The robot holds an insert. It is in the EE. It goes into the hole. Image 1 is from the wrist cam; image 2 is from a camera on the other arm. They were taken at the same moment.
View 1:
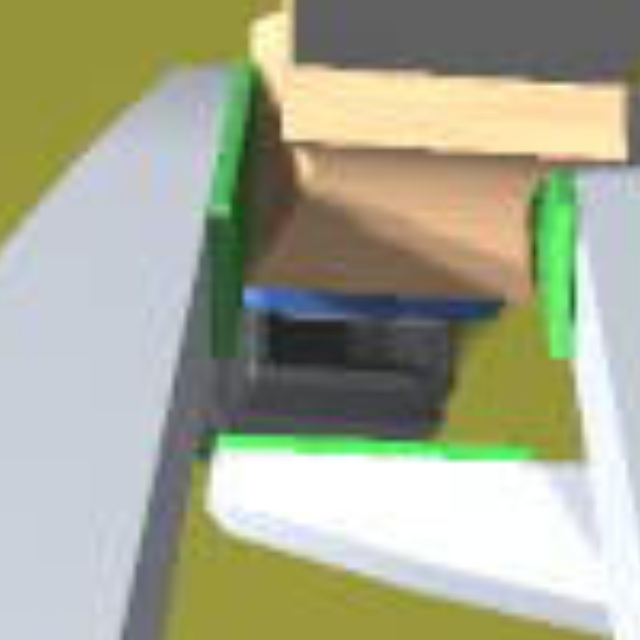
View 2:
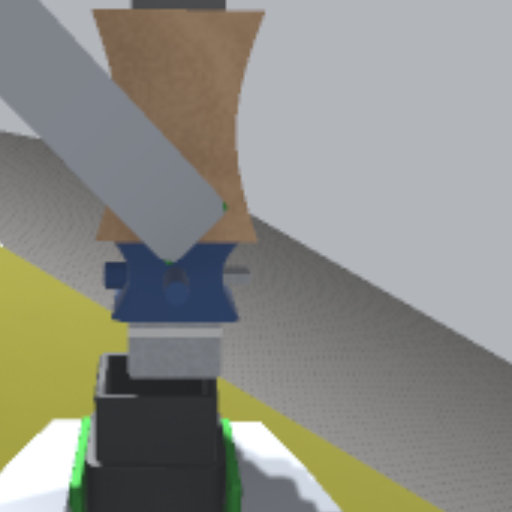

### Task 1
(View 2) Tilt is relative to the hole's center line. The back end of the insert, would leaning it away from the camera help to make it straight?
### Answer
No

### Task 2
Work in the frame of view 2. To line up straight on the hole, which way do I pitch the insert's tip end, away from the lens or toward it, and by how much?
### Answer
Away from the lens, 6°

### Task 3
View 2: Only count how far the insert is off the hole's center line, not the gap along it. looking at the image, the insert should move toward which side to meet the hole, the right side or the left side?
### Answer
the left side
